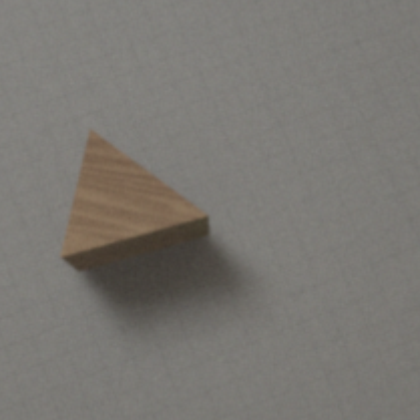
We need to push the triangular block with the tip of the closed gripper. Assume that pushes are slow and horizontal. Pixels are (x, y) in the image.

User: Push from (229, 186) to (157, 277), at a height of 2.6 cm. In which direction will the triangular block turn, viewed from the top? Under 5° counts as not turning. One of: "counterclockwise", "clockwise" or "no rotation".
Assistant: clockwise
